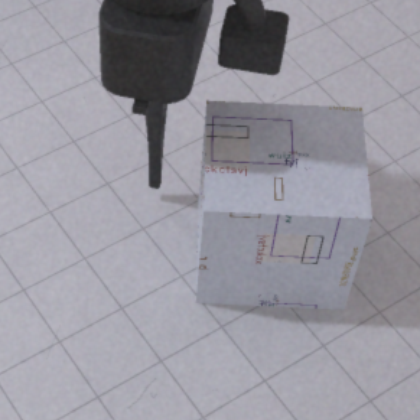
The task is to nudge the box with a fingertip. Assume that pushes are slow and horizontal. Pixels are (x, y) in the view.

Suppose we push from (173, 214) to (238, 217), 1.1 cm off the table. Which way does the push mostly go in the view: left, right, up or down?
right

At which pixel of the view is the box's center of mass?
(277, 207)

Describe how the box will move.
It slides, and turns clockwise by about 15° (seen from above).
